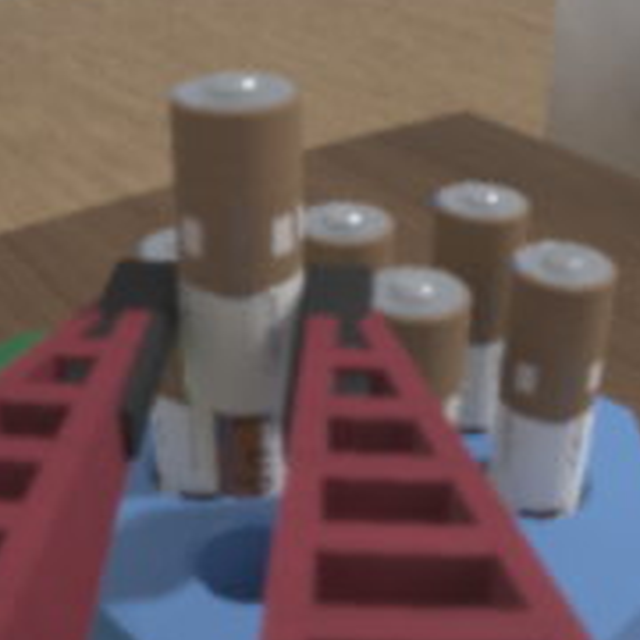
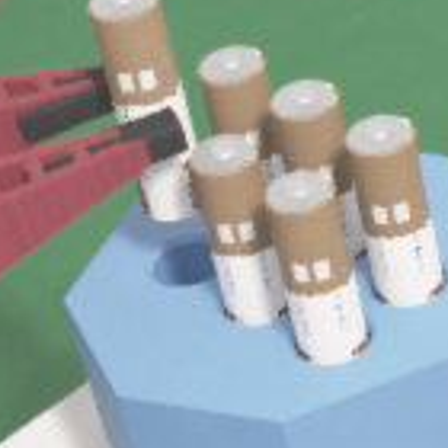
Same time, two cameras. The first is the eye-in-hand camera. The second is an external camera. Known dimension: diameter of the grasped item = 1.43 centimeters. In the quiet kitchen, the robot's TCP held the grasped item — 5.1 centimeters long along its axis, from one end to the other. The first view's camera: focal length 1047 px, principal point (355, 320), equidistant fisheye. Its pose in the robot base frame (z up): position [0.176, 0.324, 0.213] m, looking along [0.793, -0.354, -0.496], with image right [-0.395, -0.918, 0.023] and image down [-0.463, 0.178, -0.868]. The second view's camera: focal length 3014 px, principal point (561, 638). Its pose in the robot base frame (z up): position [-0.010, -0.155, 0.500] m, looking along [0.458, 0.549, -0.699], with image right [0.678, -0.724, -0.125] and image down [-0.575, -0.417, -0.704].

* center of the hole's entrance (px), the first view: (251, 557)
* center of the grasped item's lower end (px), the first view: (247, 466)
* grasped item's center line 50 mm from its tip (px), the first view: (235, 89)
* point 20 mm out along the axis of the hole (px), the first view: (245, 440)
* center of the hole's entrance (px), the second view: (188, 260)
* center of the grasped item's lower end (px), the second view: (176, 201)
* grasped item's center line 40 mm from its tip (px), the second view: (133, 42)
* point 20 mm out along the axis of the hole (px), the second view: (168, 184)
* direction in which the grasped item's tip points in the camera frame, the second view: [0.13, 0.70, 0.70]
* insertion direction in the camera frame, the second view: [0.13, 0.70, 0.70]
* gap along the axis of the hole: 15.4 mm
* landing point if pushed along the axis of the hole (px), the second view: (191, 259)
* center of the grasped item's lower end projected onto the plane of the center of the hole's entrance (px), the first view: (252, 554)
